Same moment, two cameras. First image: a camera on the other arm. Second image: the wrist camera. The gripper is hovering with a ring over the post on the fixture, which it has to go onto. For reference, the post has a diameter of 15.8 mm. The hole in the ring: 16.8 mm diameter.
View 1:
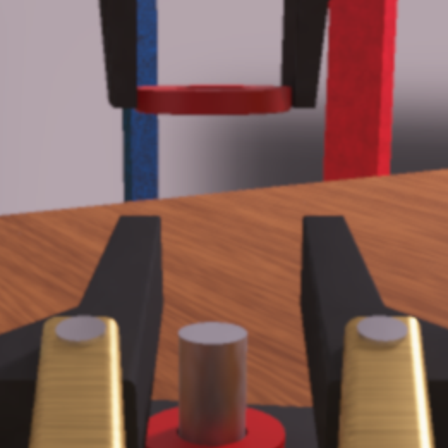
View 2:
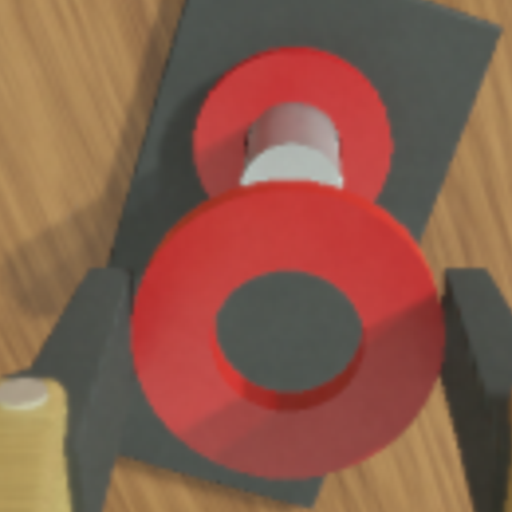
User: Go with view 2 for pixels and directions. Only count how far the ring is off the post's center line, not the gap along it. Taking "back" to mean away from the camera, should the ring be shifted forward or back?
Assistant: back
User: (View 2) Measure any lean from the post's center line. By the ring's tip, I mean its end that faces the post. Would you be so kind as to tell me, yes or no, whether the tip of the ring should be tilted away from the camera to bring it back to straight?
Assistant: No
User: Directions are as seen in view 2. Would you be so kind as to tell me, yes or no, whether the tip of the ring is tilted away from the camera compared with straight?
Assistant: Yes
